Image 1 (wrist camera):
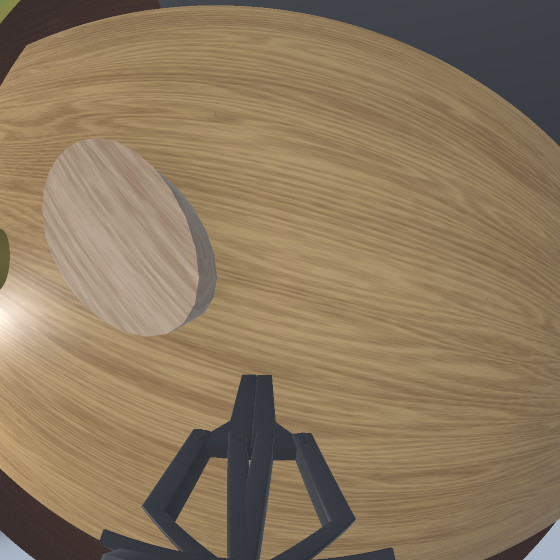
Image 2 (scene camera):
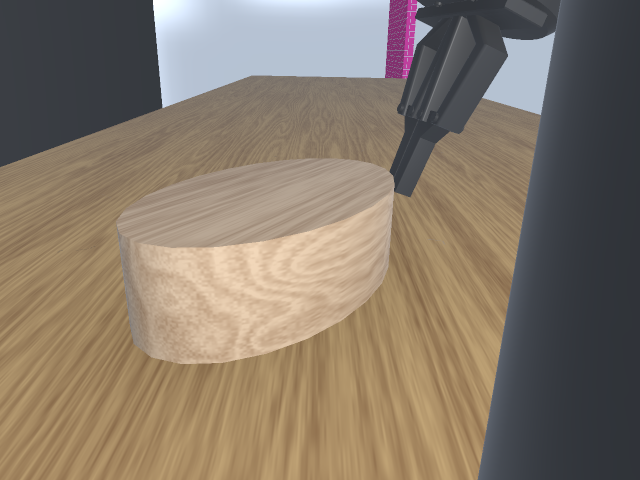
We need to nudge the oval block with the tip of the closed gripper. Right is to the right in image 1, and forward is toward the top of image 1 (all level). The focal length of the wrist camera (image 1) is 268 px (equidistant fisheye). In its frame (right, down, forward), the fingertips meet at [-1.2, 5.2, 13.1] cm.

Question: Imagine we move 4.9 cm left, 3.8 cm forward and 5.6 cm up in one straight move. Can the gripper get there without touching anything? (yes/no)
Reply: yes
